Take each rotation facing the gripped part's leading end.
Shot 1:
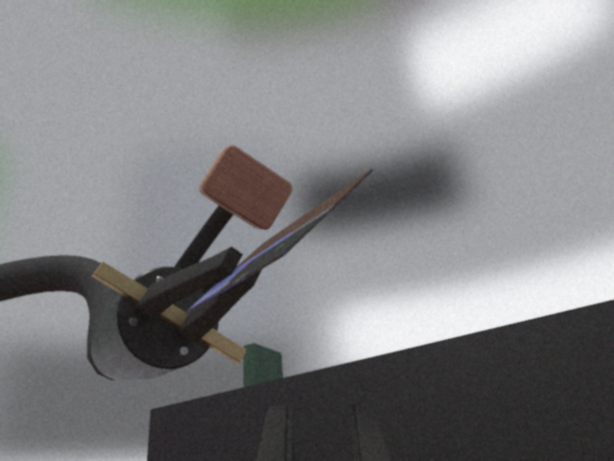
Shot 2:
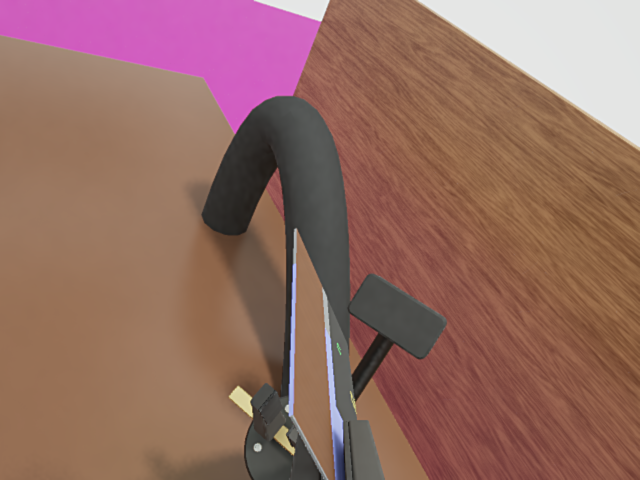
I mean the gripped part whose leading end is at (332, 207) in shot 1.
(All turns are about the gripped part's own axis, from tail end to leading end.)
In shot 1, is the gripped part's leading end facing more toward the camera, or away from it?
Toward
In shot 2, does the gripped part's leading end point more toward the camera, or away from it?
Away
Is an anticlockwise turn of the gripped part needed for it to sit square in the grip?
Yes
